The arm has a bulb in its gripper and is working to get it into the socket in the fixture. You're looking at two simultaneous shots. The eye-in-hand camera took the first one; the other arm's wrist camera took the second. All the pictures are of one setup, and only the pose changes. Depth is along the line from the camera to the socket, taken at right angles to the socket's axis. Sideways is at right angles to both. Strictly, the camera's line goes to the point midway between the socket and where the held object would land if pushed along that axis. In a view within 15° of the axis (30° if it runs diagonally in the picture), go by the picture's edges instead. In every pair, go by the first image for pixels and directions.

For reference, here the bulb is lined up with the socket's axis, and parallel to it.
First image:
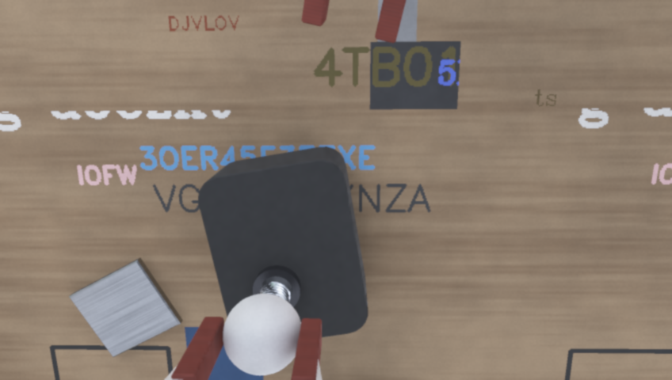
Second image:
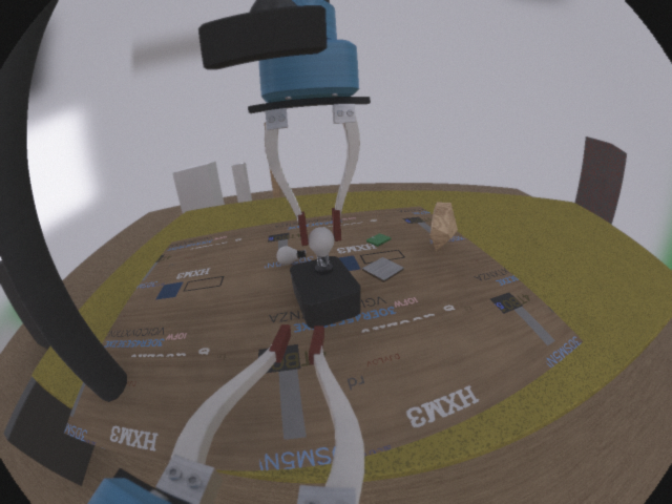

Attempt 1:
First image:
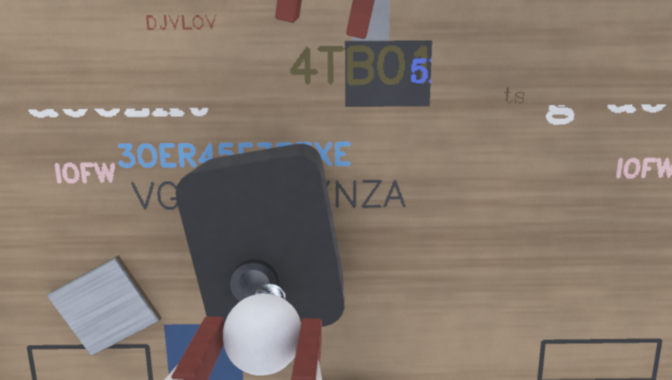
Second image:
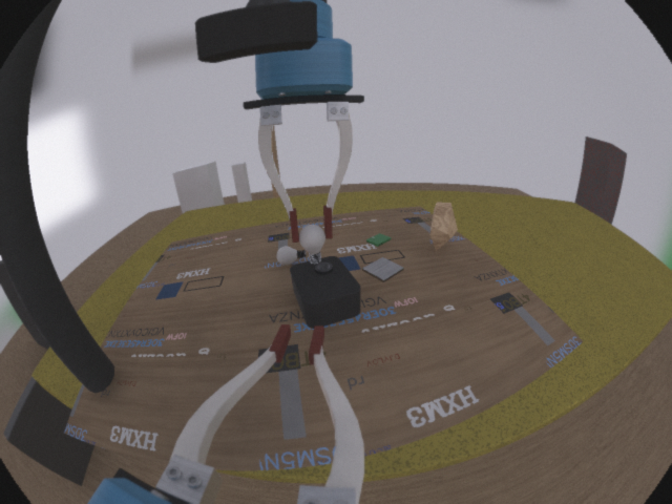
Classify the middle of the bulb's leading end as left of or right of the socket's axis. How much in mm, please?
Right, 7.4 mm
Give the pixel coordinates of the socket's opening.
[253, 284]

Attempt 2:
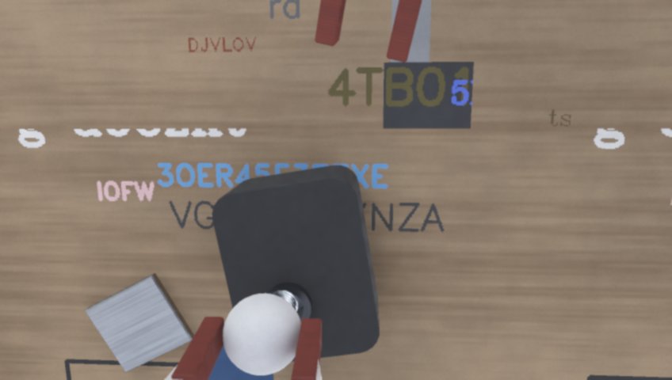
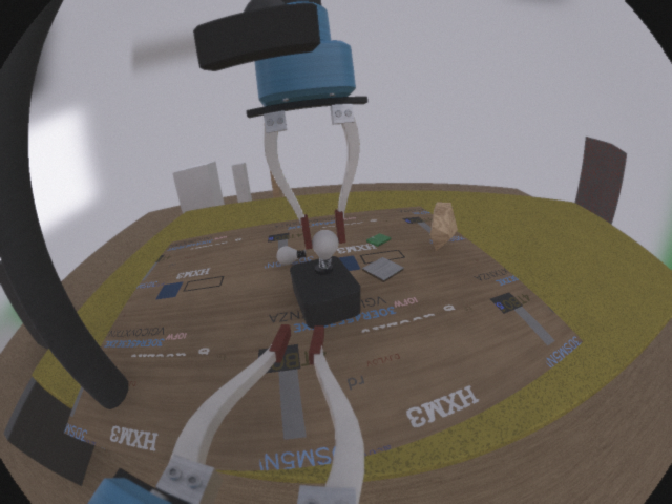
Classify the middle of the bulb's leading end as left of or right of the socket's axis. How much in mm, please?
Left, 2.0 mm
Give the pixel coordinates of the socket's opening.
[287, 308]

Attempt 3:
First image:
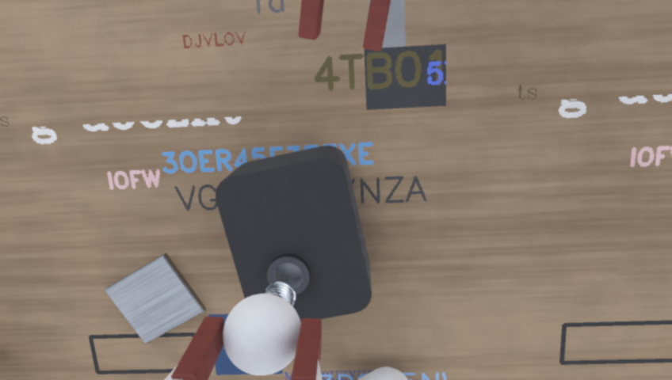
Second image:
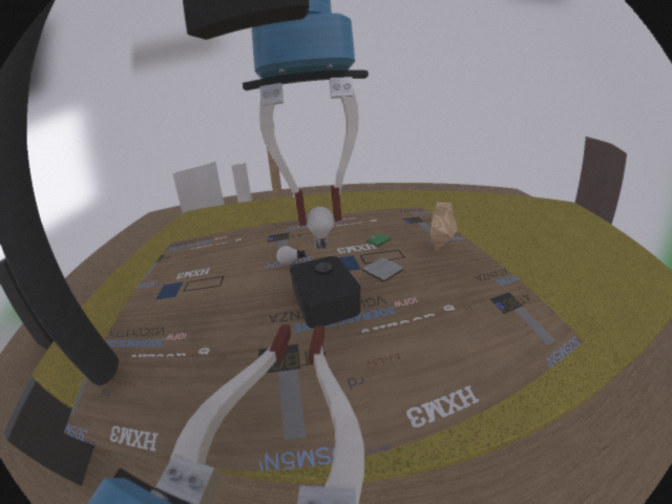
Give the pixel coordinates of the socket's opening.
[288, 276]

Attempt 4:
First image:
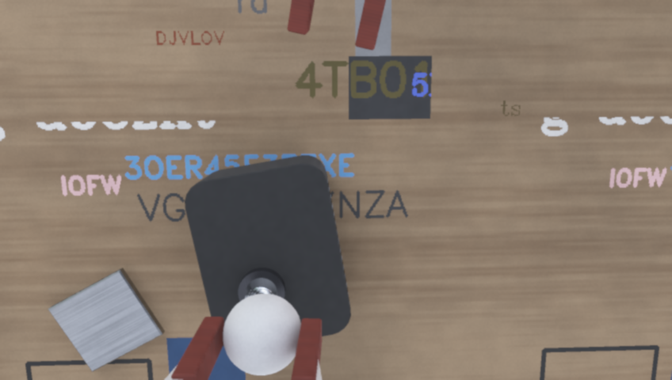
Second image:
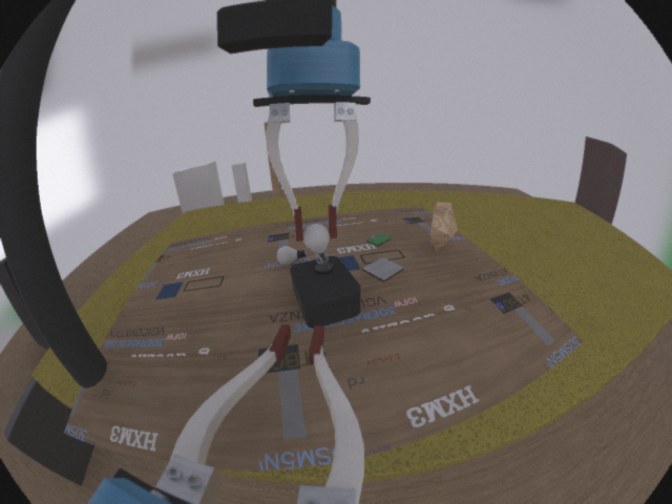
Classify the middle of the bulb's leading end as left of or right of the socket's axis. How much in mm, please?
Right, 0.1 mm
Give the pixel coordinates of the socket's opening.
[261, 293]
